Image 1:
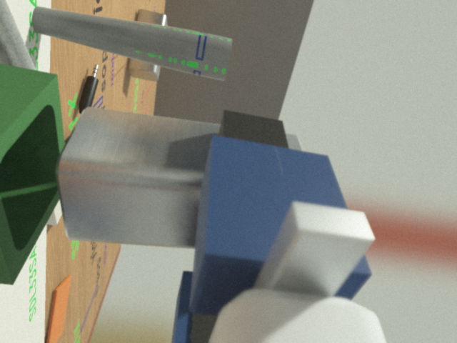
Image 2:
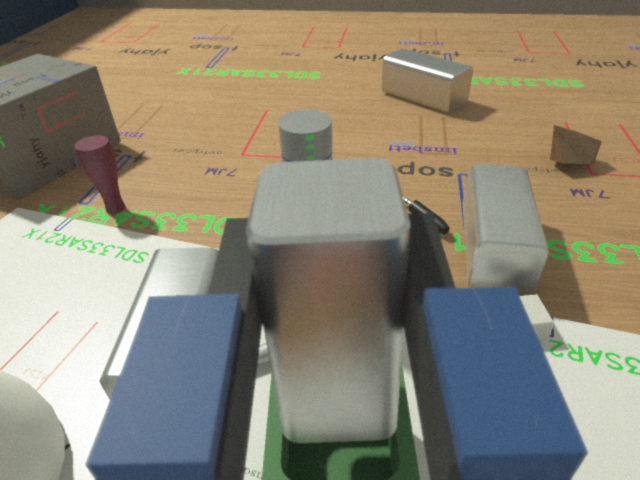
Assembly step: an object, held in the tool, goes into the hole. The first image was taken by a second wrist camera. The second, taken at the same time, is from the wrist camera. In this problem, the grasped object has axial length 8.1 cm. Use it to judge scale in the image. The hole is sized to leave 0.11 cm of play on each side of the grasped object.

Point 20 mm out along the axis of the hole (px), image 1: [96, 185]

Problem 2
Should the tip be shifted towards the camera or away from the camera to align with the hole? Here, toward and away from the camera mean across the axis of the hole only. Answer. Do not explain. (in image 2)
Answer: Towards

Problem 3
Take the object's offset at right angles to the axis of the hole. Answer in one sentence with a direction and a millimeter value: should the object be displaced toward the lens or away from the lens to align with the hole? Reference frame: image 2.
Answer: It should be displaced 5.2 mm toward the lens.

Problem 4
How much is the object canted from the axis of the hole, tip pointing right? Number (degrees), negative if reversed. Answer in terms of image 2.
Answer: 1

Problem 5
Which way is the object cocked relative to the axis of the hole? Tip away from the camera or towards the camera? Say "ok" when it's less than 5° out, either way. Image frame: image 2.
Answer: ok

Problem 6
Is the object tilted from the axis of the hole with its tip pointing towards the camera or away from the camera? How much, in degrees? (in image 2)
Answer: Towards, 3°
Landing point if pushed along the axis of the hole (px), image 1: [42, 166]
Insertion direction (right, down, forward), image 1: [-0.98, -0.16, -0.15]
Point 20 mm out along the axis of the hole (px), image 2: [338, 392]
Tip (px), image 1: [76, 172]

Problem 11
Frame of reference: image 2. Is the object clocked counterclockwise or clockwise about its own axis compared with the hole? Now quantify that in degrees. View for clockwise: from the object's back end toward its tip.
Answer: 0°
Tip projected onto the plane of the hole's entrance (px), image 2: [338, 411]
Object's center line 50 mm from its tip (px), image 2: [332, 286]
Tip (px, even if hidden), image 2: [338, 393]
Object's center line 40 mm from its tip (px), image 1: [188, 183]
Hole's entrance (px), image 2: [338, 424]

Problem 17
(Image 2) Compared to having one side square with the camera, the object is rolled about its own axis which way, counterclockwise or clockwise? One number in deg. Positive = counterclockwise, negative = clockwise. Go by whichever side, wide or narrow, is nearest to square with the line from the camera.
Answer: -1
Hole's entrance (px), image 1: [36, 176]

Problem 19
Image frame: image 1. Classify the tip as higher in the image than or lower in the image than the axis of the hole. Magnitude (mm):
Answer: Higher, 3.5 mm

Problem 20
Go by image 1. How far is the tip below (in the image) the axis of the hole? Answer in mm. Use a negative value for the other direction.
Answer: -3.5
